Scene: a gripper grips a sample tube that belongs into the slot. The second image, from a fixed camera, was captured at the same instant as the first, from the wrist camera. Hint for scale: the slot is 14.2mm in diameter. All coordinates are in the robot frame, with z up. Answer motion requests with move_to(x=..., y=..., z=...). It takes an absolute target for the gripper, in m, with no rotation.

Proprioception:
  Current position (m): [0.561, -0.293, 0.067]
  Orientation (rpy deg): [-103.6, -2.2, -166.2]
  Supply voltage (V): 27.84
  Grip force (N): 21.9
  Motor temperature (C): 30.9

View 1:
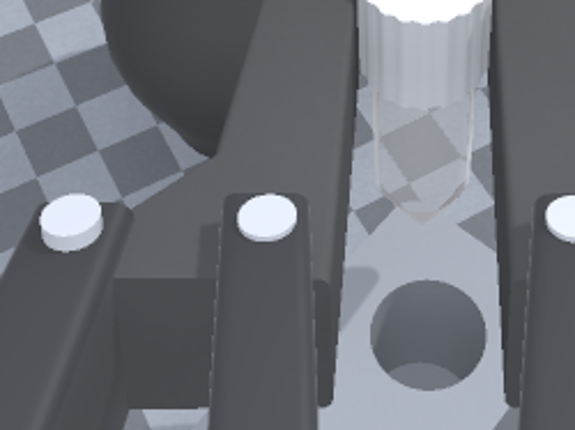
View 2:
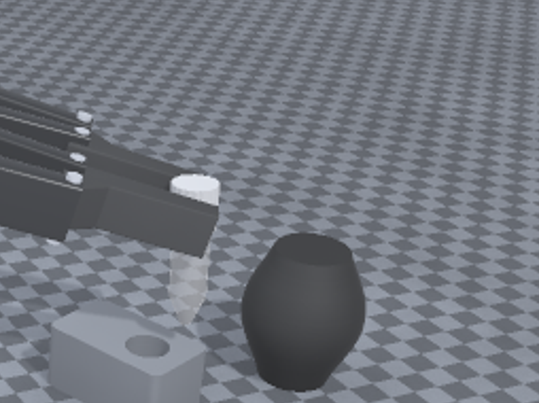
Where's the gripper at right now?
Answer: [0.561, -0.293, 0.067]
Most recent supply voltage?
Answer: 27.84 V
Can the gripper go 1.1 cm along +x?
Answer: move_to(x=0.572, y=-0.293, z=0.067)
